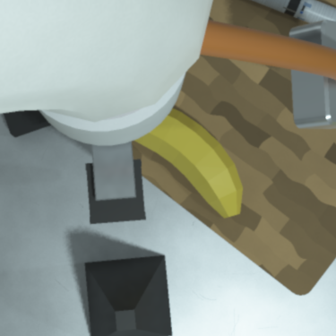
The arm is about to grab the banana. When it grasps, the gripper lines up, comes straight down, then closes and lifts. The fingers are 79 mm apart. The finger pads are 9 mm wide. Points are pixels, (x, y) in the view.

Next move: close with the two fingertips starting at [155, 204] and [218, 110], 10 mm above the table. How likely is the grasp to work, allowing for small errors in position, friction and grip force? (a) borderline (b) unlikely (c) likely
c
